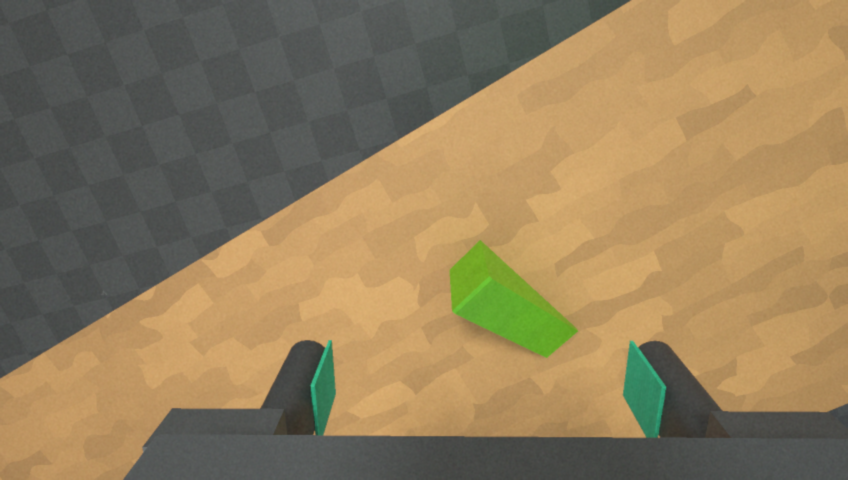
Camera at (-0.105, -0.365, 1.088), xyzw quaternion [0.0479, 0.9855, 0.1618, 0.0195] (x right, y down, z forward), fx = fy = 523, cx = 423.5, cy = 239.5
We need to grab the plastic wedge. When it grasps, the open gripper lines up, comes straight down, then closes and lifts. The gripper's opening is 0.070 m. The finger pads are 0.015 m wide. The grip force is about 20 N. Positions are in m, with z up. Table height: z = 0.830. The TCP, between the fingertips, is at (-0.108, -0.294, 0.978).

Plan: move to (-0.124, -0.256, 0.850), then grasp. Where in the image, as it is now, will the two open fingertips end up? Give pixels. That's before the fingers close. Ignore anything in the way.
(424, 290) and (566, 290)

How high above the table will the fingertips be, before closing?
0.020 m

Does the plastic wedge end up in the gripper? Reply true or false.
true

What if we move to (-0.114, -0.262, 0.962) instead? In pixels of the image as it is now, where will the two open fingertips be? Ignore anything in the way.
(381, 431) and (623, 433)

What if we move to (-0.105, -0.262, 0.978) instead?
(338, 474) and (607, 476)

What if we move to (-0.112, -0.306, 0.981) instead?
(338, 328) and (645, 329)

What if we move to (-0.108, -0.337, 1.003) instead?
(269, 230) and (681, 229)

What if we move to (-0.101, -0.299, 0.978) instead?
(299, 351) and (592, 352)

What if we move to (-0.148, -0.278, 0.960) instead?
(492, 370) and (745, 371)
